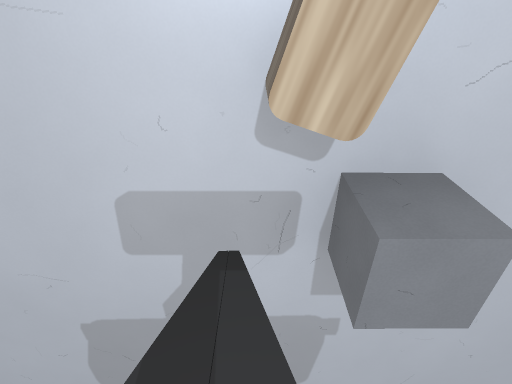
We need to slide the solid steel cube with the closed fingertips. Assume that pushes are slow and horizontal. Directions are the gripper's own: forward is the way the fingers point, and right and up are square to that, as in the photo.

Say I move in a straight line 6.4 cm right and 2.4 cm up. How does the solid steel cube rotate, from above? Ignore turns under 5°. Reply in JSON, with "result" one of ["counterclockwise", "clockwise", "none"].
{"result": "clockwise"}
